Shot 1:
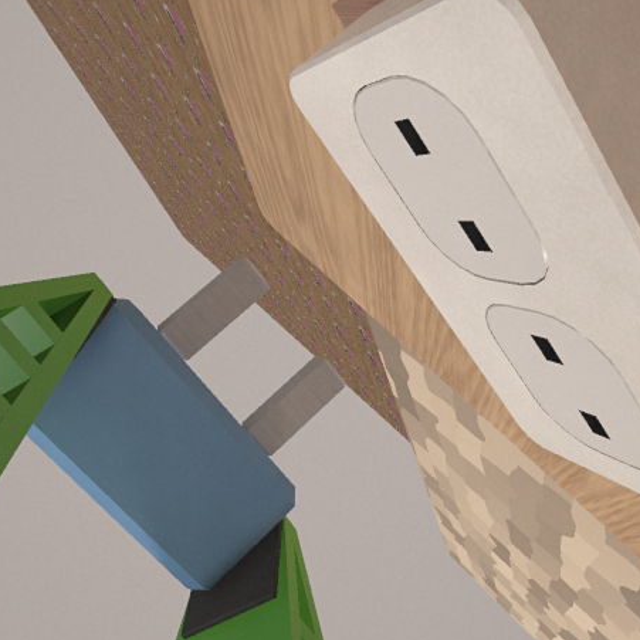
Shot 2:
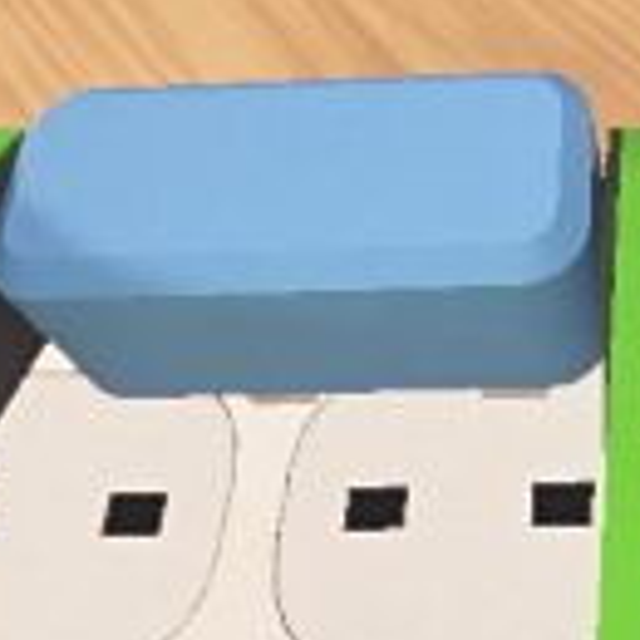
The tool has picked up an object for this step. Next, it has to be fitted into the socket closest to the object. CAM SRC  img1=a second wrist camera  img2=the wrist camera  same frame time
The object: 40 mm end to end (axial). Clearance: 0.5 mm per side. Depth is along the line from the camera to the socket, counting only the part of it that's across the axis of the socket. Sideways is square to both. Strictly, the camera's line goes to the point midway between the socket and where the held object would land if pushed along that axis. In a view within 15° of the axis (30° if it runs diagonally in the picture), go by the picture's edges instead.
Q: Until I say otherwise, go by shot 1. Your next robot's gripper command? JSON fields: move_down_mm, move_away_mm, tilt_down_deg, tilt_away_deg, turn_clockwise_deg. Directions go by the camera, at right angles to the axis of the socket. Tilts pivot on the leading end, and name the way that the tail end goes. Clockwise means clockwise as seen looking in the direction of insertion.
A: {"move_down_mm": 0.3, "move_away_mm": 0.1, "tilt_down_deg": 1, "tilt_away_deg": 0, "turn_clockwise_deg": 0}
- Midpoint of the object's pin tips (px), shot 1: [295, 321]
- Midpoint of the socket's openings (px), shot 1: [444, 188]
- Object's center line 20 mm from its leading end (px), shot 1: [204, 403]
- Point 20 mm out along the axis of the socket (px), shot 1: [365, 260]
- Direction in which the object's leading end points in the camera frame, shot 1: [0.73, -0.65, 0.22]
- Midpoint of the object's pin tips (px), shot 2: [403, 383]
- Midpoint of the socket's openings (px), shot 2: [469, 506]
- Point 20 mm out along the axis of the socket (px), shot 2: [434, 444]
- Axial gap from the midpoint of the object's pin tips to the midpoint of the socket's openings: 36.2 mm
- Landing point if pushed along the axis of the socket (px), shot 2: [471, 505]
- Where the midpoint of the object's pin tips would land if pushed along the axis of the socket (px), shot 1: [443, 187]
